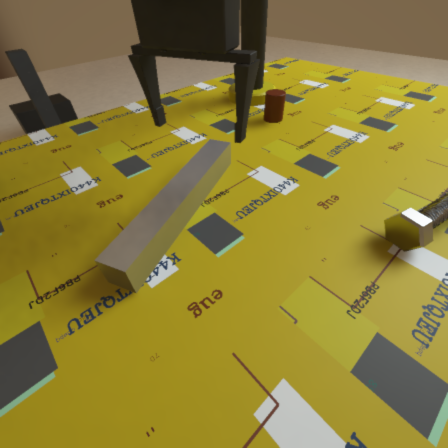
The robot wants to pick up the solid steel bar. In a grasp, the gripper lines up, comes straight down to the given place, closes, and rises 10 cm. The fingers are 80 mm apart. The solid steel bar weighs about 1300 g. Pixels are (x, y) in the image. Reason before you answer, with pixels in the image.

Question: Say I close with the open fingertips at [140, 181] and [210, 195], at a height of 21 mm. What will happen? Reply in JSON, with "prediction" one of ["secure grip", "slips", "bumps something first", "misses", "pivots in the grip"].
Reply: Way in: clear.
The fingers overlap it by 8 mm from their tips.
Width at the pads: 27 mm
Once gripped, the pads press on it head-on.
Weight: about 1300 g
Center of mass: [181, 198], 6 mm horizontally from the middle of where it's gripped
The pads can hold that.
Answer: {"prediction": "secure grip"}
